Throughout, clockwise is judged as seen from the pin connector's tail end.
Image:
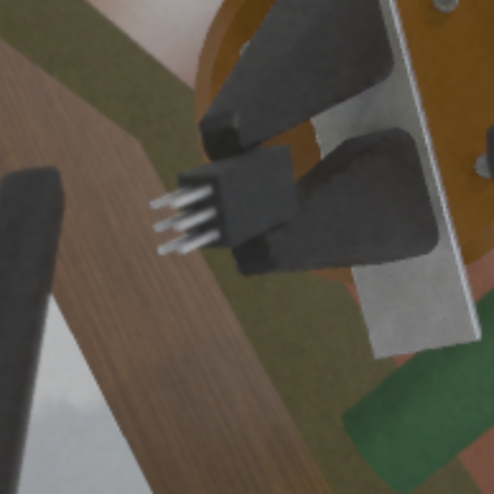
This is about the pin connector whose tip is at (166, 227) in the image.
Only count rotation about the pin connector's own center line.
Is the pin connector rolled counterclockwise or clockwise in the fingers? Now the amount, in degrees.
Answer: Counterclockwise, 7.6°

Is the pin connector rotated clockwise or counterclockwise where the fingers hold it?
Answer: Counterclockwise
